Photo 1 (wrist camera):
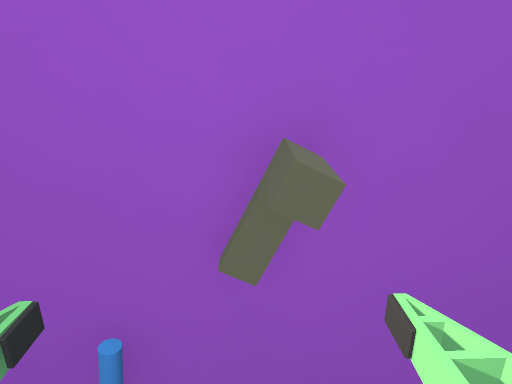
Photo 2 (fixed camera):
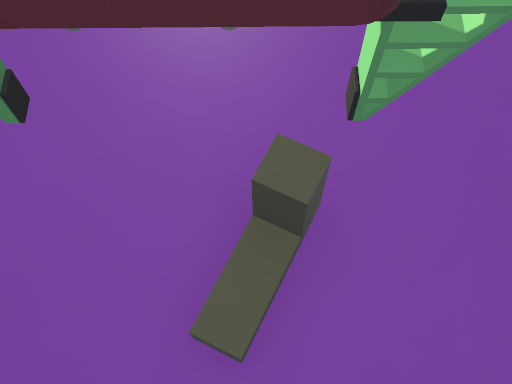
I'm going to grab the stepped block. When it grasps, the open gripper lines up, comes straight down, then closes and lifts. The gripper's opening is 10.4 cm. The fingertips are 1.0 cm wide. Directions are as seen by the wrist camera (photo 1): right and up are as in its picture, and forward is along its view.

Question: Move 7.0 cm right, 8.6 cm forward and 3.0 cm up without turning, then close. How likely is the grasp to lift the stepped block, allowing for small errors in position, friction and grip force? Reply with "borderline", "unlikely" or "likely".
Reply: borderline
